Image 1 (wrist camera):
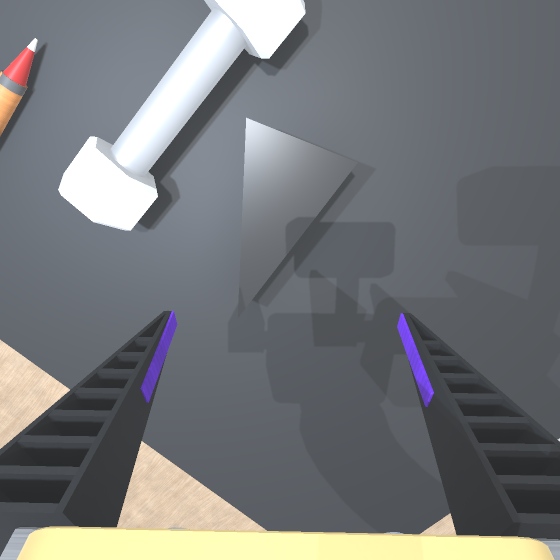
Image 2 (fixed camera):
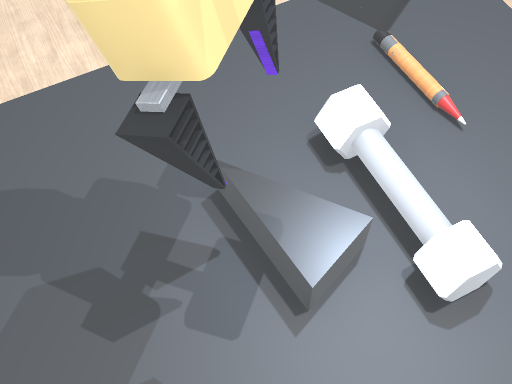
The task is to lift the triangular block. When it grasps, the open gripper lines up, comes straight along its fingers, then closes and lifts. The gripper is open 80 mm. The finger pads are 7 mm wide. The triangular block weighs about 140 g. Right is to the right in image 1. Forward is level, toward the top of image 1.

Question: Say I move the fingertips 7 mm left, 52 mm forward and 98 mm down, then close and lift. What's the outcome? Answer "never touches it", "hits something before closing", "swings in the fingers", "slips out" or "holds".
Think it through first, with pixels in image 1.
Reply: Open fingertips: (207, 171) and (343, 171)
Their height above the table: 37 mm
Way in: a finger hits the triangular block at (344, 178).
Answer: hits something before closing
